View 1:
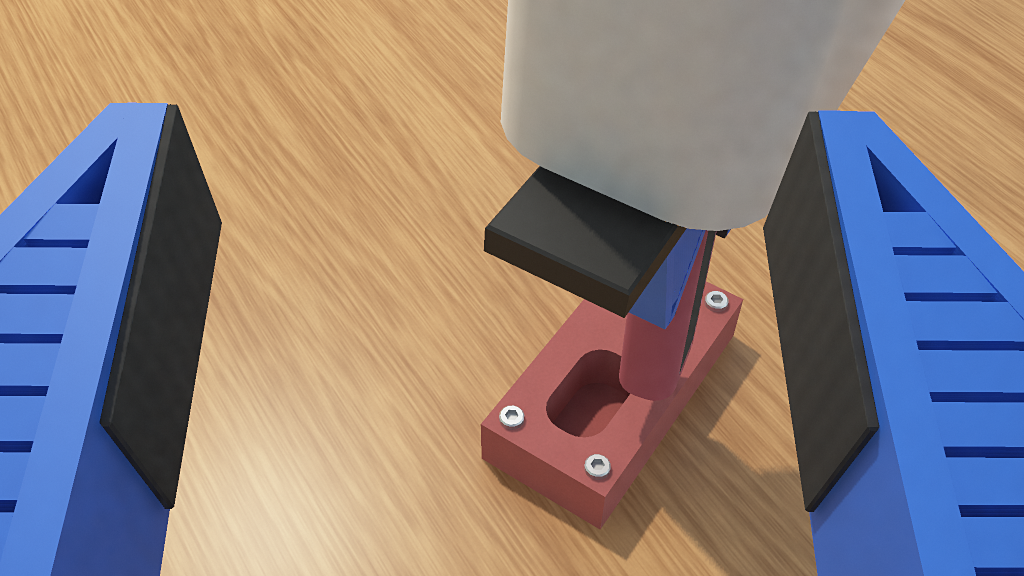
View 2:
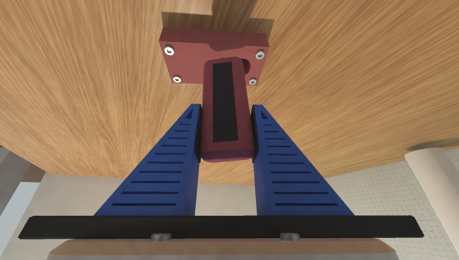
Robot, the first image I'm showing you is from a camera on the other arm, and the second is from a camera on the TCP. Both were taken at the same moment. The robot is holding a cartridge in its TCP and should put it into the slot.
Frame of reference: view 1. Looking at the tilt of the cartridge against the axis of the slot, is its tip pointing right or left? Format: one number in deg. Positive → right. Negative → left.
1
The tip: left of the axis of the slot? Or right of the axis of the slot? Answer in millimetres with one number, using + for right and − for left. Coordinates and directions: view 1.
14.3
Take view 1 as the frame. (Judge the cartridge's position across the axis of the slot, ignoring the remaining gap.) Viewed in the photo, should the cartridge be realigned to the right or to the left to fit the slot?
Left
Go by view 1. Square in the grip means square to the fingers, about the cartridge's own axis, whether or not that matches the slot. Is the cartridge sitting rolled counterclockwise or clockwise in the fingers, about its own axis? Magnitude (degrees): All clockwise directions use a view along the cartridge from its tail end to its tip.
Counterclockwise, 8 deg
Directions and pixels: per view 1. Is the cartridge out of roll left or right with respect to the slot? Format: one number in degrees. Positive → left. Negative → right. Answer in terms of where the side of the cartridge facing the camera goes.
-11
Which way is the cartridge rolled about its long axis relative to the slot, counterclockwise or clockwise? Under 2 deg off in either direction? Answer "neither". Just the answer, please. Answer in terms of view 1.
Counterclockwise
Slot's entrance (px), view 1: (592, 392)
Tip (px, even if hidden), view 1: (656, 359)
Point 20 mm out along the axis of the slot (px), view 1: (598, 344)
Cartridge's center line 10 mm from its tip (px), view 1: (660, 334)
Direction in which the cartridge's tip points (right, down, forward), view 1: [0.00, 0.64, 0.77]
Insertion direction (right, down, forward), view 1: [-0.01, 0.65, 0.76]
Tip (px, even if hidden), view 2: (223, 66)
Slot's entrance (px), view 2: (232, 67)
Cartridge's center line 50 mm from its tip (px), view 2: (226, 135)
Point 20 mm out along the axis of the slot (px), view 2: (233, 86)
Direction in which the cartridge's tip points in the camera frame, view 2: [-0.05, -0.87, 0.48]
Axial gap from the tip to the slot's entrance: 14.6 mm
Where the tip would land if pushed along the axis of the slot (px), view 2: (223, 52)
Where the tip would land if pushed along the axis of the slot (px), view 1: (649, 394)
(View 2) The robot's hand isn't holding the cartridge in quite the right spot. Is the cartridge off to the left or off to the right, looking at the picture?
It's off to the left.
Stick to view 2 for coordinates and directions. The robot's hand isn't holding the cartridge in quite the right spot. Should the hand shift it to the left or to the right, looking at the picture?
It should shift it to the right.
